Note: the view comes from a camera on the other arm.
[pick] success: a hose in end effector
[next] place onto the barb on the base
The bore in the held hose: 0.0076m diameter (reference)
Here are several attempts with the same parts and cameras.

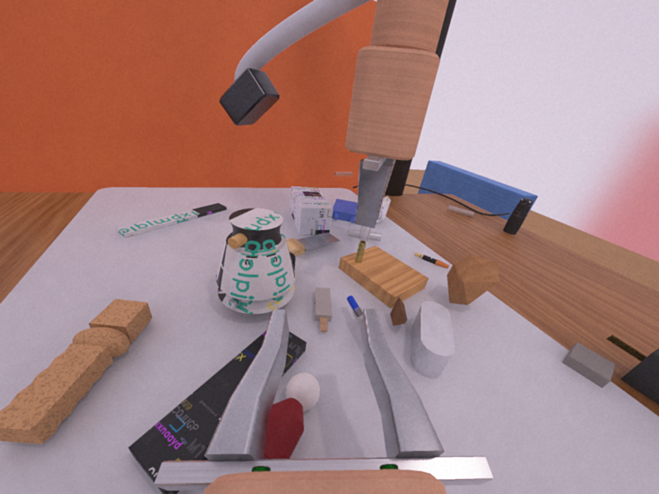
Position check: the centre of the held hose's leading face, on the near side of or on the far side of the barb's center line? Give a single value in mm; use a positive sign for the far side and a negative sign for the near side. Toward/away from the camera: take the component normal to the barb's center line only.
-1.6

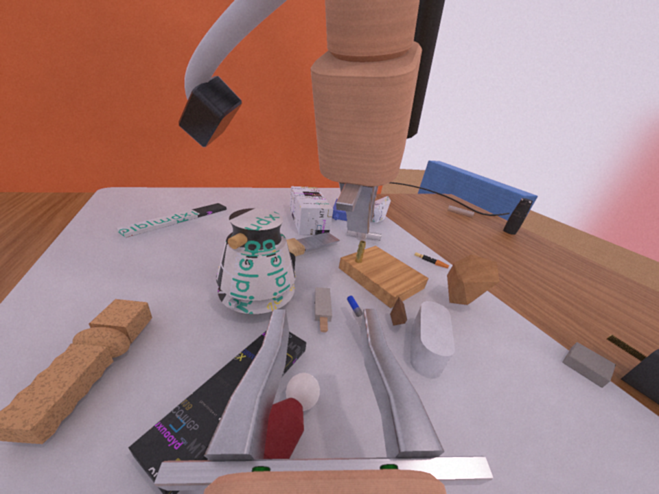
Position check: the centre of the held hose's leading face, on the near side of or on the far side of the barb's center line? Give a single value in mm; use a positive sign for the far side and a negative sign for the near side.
0.2

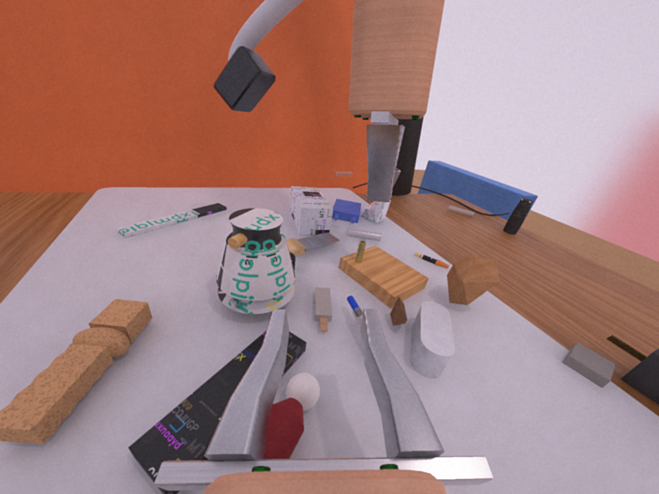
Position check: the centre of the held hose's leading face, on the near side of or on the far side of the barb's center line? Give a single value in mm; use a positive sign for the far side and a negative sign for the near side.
-0.1

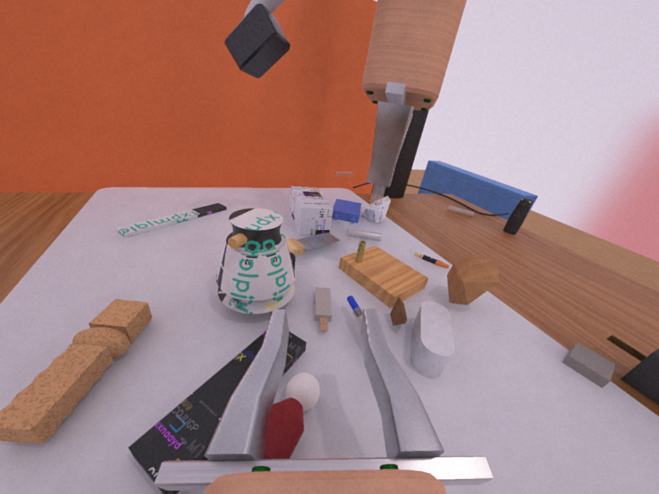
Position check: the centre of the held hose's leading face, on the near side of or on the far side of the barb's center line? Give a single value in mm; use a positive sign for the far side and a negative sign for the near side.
-0.1

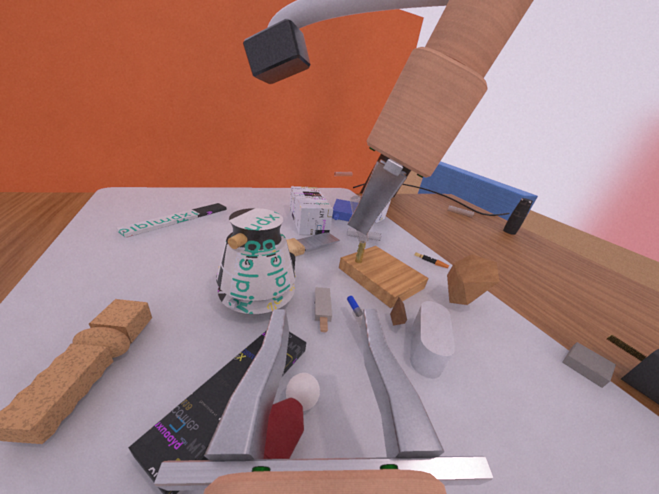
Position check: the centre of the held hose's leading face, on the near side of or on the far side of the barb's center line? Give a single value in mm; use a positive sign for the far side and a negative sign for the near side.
-3.3

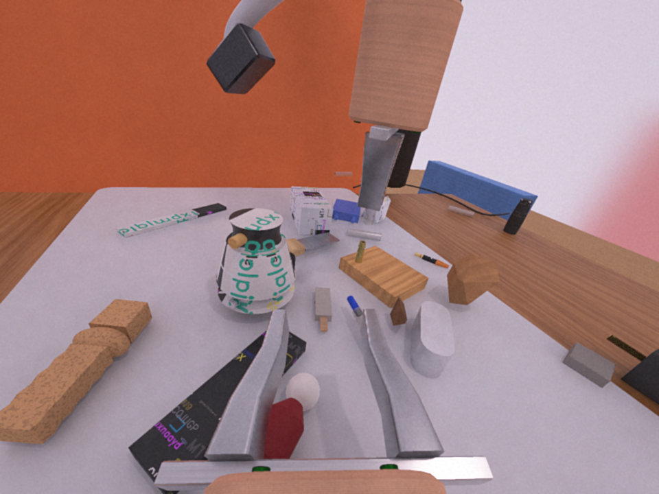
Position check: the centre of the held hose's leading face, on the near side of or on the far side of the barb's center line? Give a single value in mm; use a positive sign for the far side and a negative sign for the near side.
-8.8

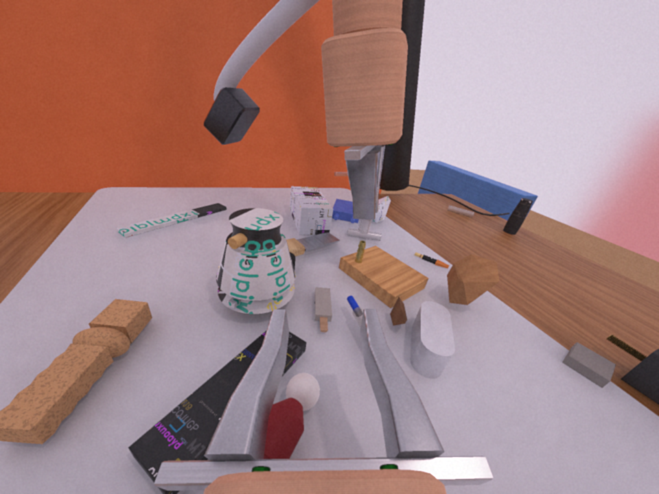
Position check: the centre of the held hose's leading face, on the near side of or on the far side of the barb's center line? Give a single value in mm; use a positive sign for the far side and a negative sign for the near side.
0.6

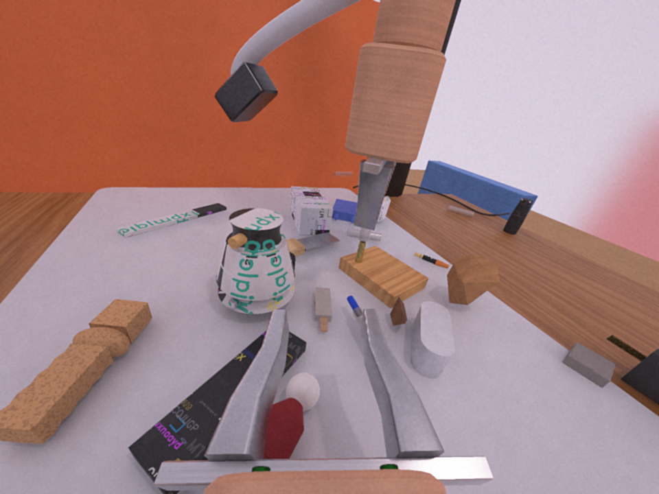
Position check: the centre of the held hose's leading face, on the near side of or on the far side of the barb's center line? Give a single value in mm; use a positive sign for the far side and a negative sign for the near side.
0.0
